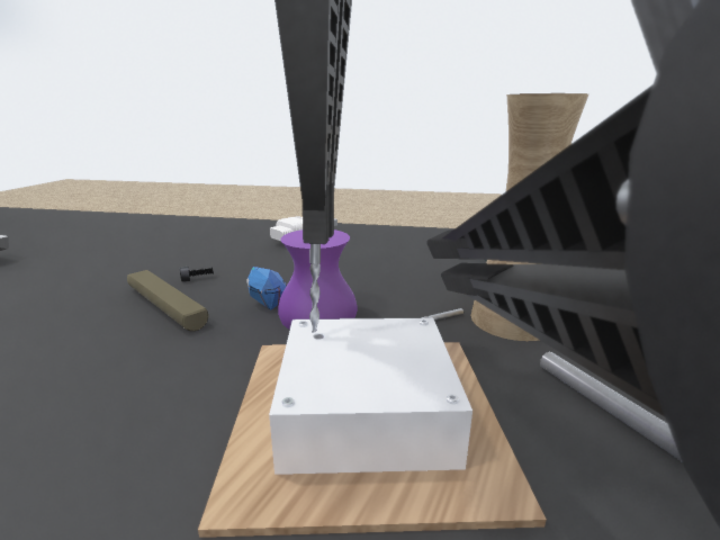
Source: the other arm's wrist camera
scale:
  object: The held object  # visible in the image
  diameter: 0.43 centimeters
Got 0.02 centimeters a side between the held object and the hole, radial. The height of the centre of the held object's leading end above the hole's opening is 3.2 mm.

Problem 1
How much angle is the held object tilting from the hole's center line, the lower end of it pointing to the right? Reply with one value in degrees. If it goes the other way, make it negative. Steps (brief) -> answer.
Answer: Lower end at (314, 331)
30 mm back along its center line: (315, 264)
If it were straight, that would be at (311, 266)
The difference has a component of 3.5 px to the right
At about 2.42 px/mm, that's 3.5 / 2.42 = 1.4 mm
Its top leans asin(1.4 / 30) = 3° that way, so its lower end points to the left
Answer: -3
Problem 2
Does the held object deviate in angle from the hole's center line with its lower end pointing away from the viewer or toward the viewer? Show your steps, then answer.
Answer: If it were straight, the held object would be seen about 61° from end-on
It's seen about 68° from end-on
Its top leans 68 - 61 = 7° away from the viewer, so its lower end points toward the viewer
Answer: Toward
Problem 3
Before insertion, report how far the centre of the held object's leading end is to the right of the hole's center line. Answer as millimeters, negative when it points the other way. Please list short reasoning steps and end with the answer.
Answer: Lower end at (314, 331), hole at (318, 336)
Gap along the axis ≈ 3.2 mm
Pushed straight in, it lands at (314, 337)
Its miss has a component of 4.4 px to the left
Scale that way ≈ 2.28 px/mm
Offset = 4.4 / 2.28 = 1.9 mm
Answer: -1.9
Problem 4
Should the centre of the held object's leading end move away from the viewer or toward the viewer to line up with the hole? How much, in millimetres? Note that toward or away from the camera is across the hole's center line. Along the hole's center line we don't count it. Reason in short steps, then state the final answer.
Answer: Lower end at (314, 331), hole at (318, 336)
Gap along the axis ≈ 3.2 mm
Pushed straight in, it lands at (314, 337)
Its miss has a component of 1.2 px toward the viewer
Scale that way ≈ 1.14 px/mm
Offset = 1.2 / 1.14 = 1.1 mm
Answer: 1.1 mm away
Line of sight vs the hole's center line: 60 deg
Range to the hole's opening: 18.8 cm
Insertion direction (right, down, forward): [0.00, 0.93, 0.36]
